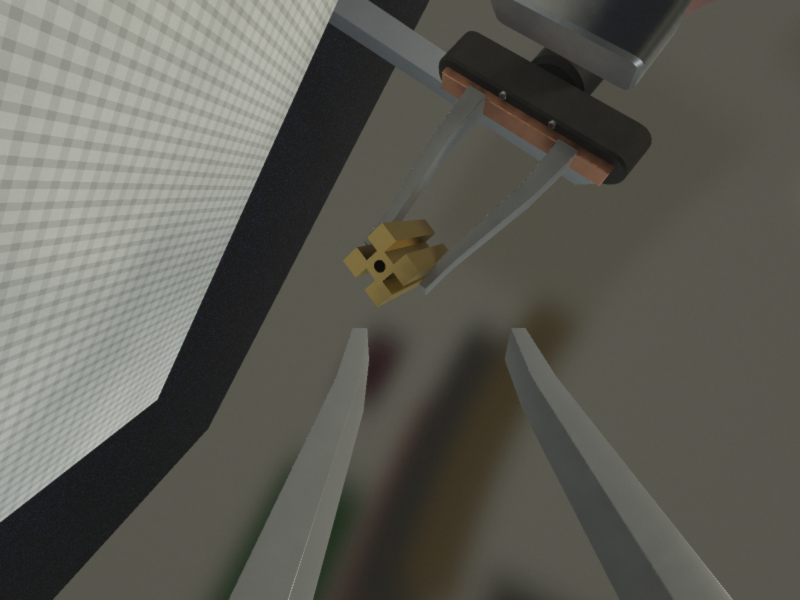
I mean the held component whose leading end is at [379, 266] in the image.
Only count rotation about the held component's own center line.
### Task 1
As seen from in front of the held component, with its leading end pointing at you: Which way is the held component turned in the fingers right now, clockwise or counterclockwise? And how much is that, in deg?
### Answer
clockwise, 17 deg

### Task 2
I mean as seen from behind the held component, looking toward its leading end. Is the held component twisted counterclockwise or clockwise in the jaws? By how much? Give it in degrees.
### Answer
counterclockwise, 17 deg

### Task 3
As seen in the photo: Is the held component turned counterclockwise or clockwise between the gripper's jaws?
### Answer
clockwise

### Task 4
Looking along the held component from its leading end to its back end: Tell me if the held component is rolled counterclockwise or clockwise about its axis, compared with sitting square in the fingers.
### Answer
clockwise
